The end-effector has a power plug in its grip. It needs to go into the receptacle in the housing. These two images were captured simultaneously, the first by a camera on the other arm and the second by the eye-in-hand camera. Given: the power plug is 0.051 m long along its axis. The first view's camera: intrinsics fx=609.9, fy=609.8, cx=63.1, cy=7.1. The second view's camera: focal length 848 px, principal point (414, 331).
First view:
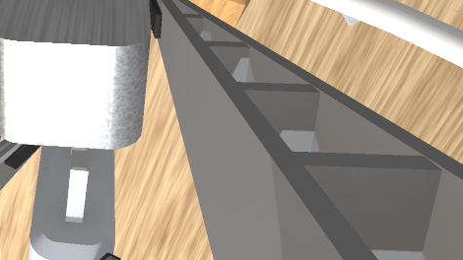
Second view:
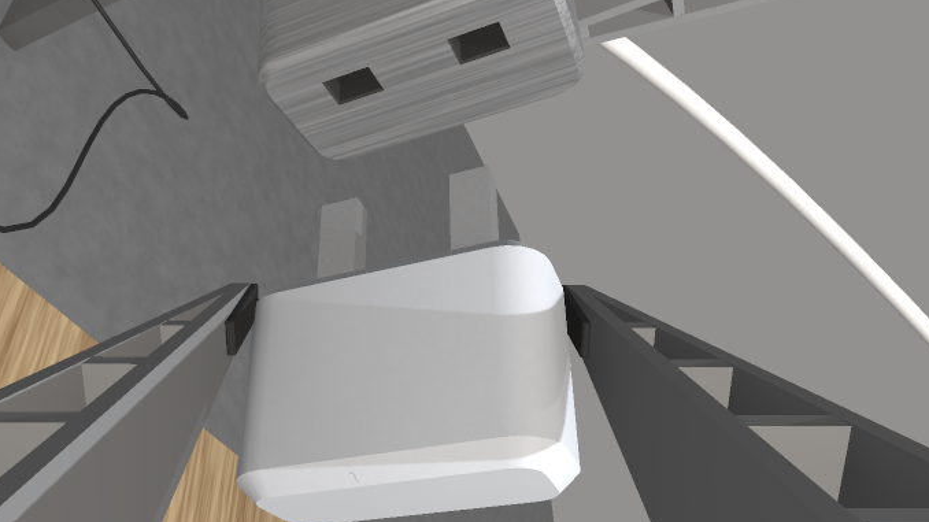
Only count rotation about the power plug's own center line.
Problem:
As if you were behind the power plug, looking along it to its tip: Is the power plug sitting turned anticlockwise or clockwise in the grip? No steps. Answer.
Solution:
Anticlockwise

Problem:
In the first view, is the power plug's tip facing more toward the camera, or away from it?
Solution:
Toward

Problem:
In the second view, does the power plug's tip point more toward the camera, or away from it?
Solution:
Away
